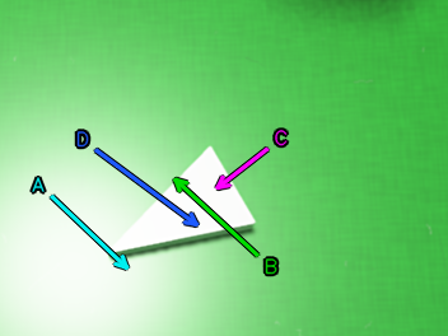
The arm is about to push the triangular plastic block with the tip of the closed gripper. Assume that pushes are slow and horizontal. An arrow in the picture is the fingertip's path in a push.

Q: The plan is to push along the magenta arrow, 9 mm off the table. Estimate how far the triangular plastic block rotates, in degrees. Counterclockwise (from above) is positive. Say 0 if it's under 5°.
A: 0

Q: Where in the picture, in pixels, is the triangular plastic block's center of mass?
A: (190, 210)

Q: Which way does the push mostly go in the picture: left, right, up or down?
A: left
